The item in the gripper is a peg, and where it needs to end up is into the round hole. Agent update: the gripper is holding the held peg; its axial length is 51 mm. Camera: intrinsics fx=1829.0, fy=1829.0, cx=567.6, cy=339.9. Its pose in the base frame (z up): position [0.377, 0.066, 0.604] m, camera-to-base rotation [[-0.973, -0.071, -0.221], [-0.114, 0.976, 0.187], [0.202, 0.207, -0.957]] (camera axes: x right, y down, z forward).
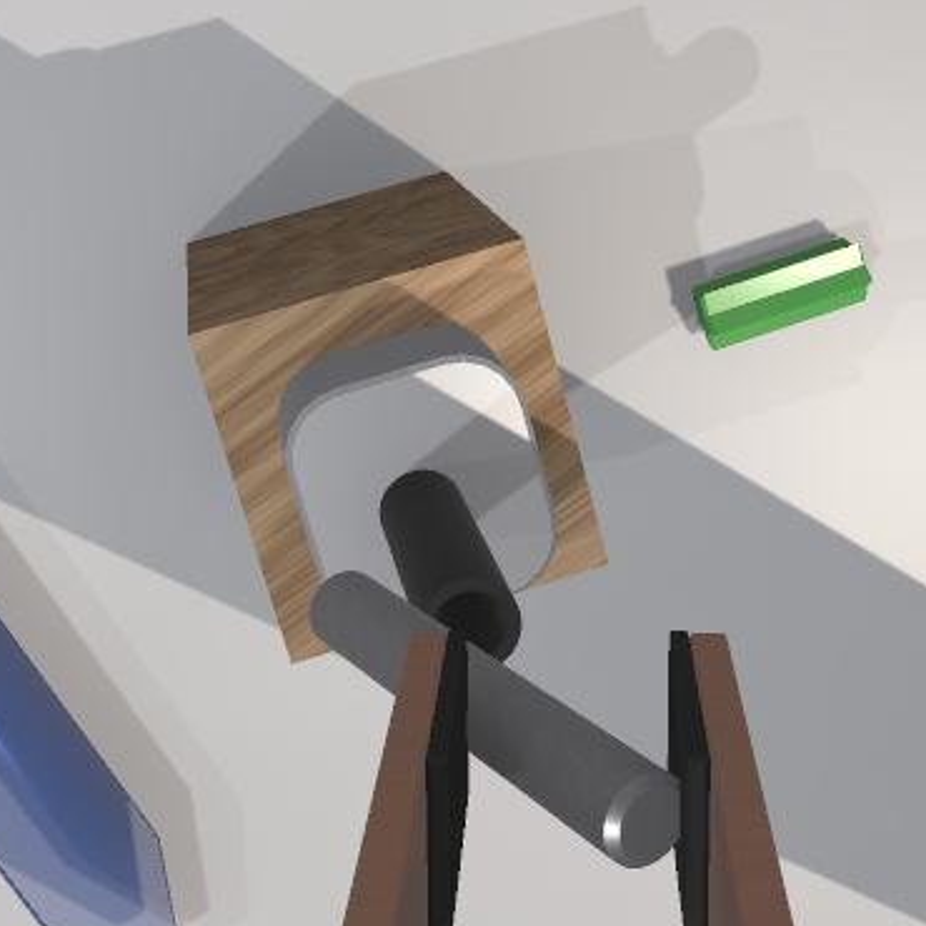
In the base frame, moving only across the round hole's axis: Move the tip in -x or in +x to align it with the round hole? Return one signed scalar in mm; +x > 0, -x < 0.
-19

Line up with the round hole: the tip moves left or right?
right

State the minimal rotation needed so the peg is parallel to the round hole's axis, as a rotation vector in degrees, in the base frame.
[-2, 21, 0]

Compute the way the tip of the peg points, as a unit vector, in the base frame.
[0.36, 0.03, -0.93]

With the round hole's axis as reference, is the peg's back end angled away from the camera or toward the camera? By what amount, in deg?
away, 7°

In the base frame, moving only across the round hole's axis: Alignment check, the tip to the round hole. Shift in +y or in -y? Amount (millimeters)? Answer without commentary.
+y, 15 mm

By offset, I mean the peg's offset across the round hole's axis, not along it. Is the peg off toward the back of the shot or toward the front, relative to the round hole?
Toward the front

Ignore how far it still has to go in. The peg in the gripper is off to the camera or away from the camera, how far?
To the camera, 21 mm.

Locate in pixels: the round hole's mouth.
(471, 627)

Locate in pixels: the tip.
(341, 605)

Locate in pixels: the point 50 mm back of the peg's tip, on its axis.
(647, 820)

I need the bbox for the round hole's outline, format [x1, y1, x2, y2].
[435, 592, 506, 661]

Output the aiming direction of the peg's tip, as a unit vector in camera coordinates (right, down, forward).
[-0.54, -0.19, 0.82]

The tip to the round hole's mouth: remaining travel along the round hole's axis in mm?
35 mm

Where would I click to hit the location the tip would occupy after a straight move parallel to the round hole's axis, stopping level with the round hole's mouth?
(315, 497)
